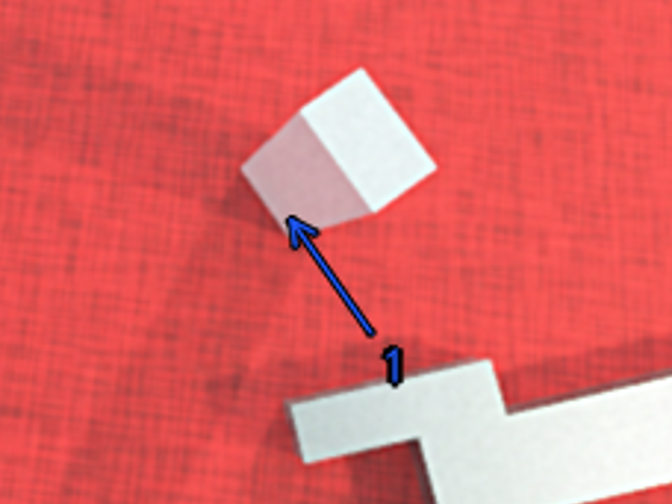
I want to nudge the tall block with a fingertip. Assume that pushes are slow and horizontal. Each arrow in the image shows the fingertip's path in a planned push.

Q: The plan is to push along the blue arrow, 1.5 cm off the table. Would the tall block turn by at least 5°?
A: Yes.
